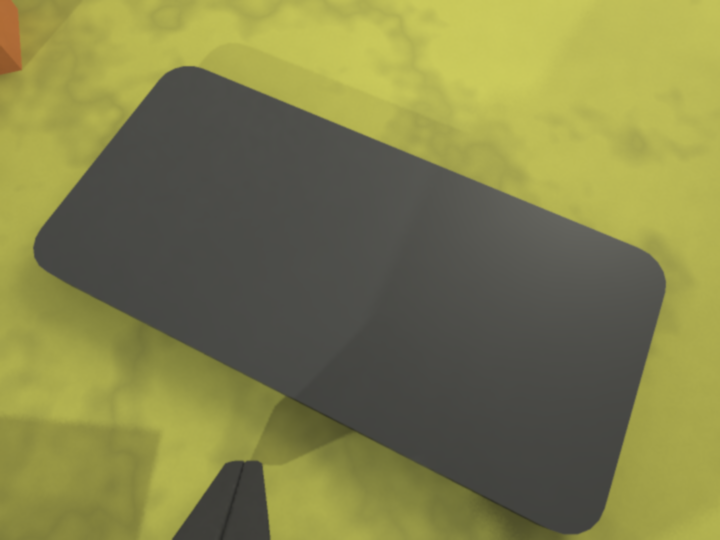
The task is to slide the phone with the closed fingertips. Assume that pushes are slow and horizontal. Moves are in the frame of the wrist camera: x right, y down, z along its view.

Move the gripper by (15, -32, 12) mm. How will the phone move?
It slides along with almost no turn.

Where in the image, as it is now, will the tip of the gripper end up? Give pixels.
(318, 318)

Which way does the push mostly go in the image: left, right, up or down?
up

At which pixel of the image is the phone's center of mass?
(347, 266)

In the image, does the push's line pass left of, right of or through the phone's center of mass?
Through it
